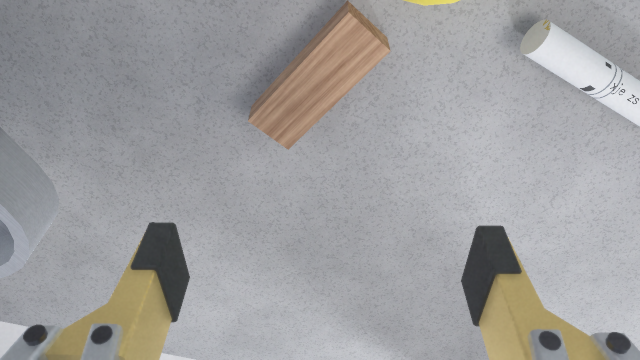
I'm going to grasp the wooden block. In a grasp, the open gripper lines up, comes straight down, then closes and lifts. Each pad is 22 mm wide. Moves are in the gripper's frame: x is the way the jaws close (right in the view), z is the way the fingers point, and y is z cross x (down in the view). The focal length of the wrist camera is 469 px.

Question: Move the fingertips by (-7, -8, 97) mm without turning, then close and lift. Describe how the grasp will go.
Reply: It's held firmly, and lifts cleanly.

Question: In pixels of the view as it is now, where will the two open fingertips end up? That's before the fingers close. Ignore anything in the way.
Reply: (217, 81) and (406, 82)

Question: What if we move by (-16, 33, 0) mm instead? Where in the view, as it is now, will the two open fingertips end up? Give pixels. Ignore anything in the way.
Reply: (156, 315) and (404, 318)

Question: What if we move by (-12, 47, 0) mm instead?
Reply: (174, 339) and (409, 342)
